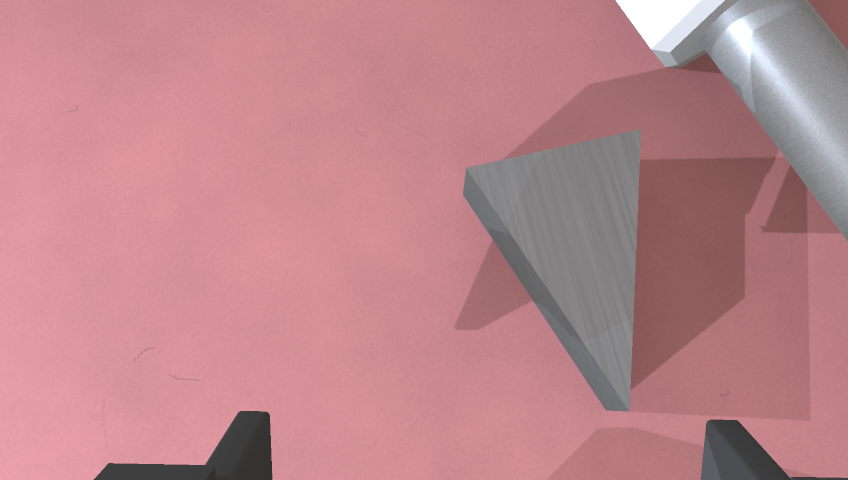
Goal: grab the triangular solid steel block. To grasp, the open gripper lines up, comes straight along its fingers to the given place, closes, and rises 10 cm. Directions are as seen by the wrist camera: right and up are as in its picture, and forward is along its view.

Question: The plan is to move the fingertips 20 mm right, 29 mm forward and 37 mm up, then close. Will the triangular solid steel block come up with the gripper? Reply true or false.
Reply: true

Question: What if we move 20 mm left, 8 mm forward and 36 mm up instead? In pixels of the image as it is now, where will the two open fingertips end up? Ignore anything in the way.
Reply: [190, 275] and [592, 280]
